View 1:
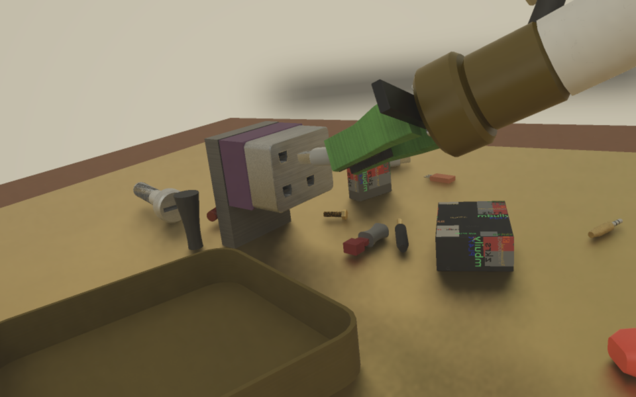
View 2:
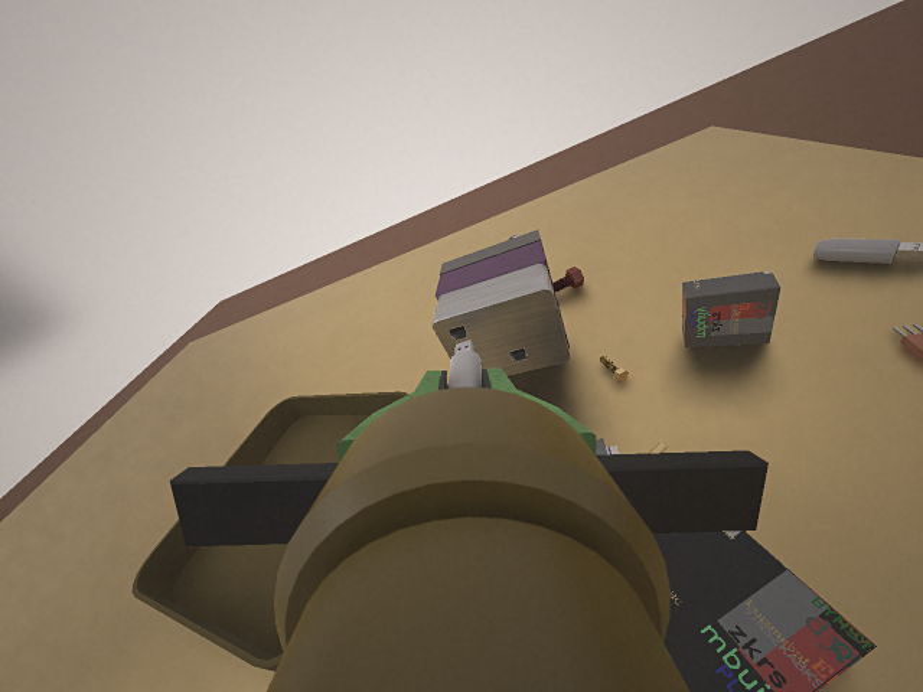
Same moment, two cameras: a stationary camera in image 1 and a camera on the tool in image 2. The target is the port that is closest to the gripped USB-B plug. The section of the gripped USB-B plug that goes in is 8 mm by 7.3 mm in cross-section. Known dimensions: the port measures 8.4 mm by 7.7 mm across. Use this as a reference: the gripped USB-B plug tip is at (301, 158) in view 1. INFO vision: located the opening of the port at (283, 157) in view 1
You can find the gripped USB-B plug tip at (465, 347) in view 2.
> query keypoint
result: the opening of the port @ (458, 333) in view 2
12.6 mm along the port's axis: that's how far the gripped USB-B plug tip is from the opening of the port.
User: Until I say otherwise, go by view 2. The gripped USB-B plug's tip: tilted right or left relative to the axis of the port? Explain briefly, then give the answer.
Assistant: Tip at (465, 347)
20 mm back along its center line: (465, 371)
If it were straight, that would be at (462, 376)
The difference has a component of 1.8 px right
At about 2.24 px/mm, that's 1.8 / 2.24 = 0.8 mm
Its tail end leans asin(0.8 / 20) = 2° that way, so its tip points left
Final answer: left

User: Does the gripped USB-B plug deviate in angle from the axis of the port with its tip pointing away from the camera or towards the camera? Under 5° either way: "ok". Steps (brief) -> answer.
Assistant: If it were straight, the gripped USB-B plug would be seen about 40° from end-on
It's seen about 32° from end-on
Its tail end leans 40 - 32 = 8° towards the camera, so its tip points away from the camera
Final answer: away

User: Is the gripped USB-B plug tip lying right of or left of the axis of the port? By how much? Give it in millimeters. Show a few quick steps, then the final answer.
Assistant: Tip at (465, 347), port at (458, 333)
Gap along the axis ≈ 12.6 mm
Pushed straight in, it lands at (467, 332)
Its miss has a component of 8.6 px right
Scale that way ≈ 1.91 px/mm
Offset = 8.6 / 1.91 = 4.5 mm
Final answer: 4.5 mm right

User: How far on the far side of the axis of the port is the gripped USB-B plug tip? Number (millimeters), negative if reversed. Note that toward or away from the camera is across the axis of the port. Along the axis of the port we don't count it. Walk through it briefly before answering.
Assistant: View 2: tip at (465, 347), port at (458, 333)
View 1: tip at (301, 158), port at (283, 157)
Let g be the gap along the axis, d the offset away from view 2's camera, and s the offset to the right in view 2
s ≈ 4.5 mm
In view 2 it looks 6.6 mm out along the axis: 0.61 g + 0.79 d - 0.02 s = 6.6
In view 1 it looks 12.4 mm out along the axis: 0.73 g - 0.11 d + 0.68 s = 12.4
Solving: g = 12.6 mm, d = -1.3 mm
Final answer: -1.3

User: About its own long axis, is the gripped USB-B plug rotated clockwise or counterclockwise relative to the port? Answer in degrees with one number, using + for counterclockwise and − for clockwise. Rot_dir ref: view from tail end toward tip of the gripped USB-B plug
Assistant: 0

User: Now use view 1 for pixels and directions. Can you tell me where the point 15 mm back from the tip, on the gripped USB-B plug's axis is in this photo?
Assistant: (319, 156)

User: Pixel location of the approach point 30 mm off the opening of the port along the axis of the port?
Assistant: (316, 160)

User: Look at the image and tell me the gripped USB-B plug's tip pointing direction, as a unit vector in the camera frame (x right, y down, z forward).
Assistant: [-0.81, 0.01, 0.59]

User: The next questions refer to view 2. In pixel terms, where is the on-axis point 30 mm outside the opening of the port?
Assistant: (453, 373)

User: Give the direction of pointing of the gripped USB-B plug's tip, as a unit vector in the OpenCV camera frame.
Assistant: [0.02, -0.53, 0.85]

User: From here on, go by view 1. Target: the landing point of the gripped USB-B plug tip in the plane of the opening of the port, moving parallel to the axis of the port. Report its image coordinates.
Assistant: (287, 156)
